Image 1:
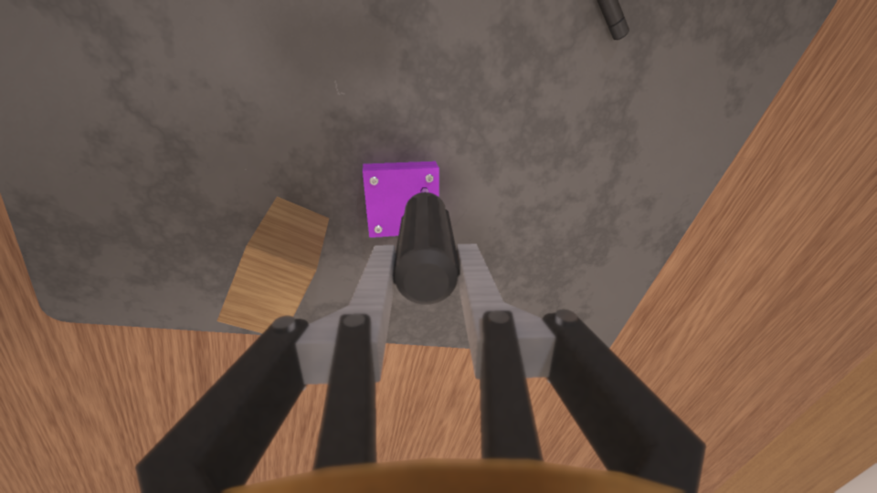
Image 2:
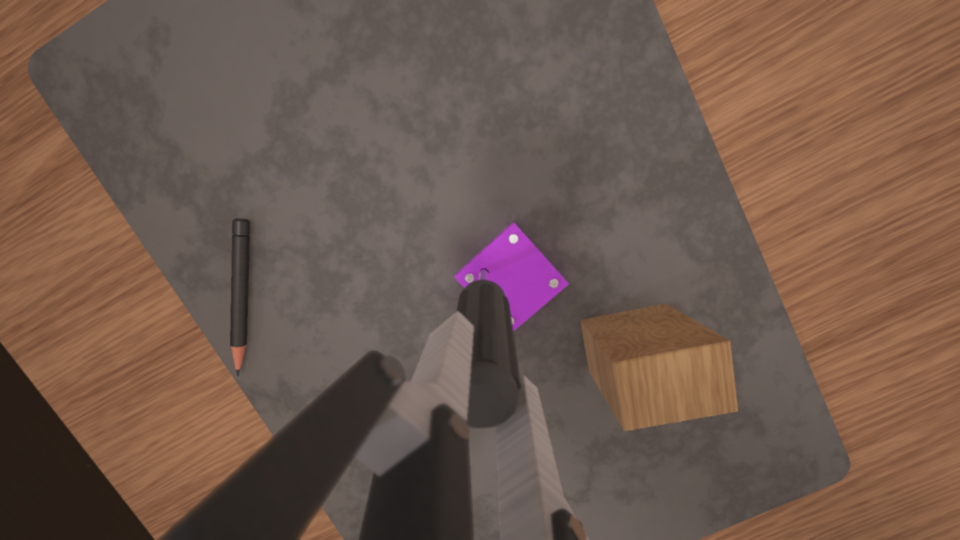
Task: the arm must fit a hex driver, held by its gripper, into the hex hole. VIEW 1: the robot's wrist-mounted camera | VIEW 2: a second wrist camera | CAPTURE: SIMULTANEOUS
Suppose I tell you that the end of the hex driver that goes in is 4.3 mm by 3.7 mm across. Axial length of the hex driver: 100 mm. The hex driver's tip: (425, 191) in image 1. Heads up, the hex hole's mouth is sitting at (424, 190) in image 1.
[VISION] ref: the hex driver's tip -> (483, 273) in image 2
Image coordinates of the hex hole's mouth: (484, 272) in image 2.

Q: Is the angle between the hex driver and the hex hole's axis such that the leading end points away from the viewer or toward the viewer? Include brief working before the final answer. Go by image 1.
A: Leading end at (425, 191)
50 mm back along its center line: (425, 223)
If it were straight, that would be at (439, 232)
The difference has a component of 13.2 px toward the viewer
At about 2.02 px/mm, that's 13.2 / 2.02 = 6.5 mm
Its rear end leans asin(6.5 / 50) = 7° that way, so its leading end points away from the viewer
Final answer: Away
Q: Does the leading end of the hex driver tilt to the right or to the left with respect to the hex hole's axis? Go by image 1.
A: Right
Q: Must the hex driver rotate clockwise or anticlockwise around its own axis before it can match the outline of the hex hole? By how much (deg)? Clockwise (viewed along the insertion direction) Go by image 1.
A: Can't tell exactly from this view: somewhere between 14° clockwise and 15° anticlockwise. A closer look or another angle would help.
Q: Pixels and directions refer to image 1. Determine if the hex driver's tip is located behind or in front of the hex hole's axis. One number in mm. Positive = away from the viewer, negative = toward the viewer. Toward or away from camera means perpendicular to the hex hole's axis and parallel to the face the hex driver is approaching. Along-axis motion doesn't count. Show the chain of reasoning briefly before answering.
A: Leading end at (425, 191), hex hole at (424, 190)
Gap along the axis ≈ 1.7 mm
Pushed straight in, it lands at (424, 190)
Its miss has a component of 0.3 px toward the viewer
Scale that way ≈ 1.65 px/mm
Offset = 0.3 / 1.65 = 0.2 mm
Final answer: -0.2
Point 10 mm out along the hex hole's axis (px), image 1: (426, 197)
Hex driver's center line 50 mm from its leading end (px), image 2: (482, 317)
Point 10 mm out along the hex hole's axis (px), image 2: (483, 276)
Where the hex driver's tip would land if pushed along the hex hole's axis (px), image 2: (483, 272)
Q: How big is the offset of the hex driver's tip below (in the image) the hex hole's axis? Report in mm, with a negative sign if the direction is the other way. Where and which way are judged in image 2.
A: 0.1
